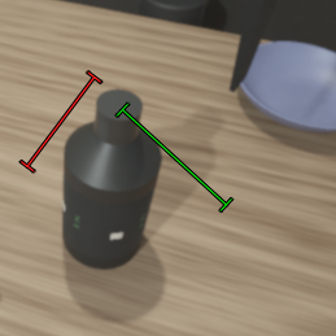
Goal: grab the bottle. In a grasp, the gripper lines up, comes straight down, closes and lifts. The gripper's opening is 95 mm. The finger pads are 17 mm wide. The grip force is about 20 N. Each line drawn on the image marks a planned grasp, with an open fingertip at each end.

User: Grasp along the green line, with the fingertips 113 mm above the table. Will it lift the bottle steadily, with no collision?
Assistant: No
